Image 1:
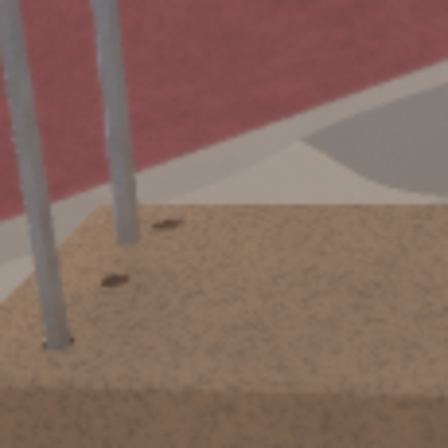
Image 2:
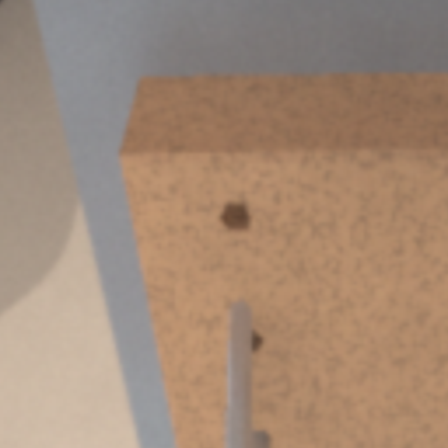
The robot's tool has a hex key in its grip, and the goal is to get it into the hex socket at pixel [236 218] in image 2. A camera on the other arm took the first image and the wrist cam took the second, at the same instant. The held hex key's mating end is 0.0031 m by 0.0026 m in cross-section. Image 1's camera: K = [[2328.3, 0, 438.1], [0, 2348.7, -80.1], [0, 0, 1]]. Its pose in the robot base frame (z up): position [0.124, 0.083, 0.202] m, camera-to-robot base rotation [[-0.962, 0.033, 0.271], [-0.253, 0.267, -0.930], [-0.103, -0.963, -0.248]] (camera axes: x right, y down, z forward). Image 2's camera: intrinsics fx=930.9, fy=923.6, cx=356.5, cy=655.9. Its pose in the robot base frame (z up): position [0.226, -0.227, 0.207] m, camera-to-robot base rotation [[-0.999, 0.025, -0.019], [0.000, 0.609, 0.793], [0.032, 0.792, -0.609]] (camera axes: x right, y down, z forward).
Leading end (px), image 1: x=129, y=241
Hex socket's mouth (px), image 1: x=167, y=224
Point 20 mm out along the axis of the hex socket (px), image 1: x=145, y=72
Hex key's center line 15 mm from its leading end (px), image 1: x=117, y=124
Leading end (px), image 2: x=240, y=309
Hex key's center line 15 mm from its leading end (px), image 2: x=240, y=380
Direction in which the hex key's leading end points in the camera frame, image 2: [-0.07, -0.79, 0.61]
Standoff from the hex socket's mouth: 2.2 mm
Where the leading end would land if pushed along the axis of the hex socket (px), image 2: x=241, y=299
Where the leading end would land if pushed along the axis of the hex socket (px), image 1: x=131, y=259
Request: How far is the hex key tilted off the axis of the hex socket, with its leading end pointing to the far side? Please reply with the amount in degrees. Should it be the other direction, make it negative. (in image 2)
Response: +1
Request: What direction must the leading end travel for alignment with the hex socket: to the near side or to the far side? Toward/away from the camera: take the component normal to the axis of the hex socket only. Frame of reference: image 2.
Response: Near side
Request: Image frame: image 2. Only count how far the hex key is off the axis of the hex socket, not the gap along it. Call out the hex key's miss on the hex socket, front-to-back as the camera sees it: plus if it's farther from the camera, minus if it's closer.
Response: +10.6 mm
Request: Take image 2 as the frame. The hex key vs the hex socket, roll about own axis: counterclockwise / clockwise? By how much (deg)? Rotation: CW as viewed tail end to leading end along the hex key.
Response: Hard to tell from this view: somewhere between 10° clockwise and 23° counterclockwise. A closer look or another angle would help.
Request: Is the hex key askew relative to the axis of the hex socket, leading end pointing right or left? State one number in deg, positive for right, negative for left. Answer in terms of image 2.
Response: -2
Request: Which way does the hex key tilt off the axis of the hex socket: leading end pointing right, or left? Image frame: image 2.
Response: Left
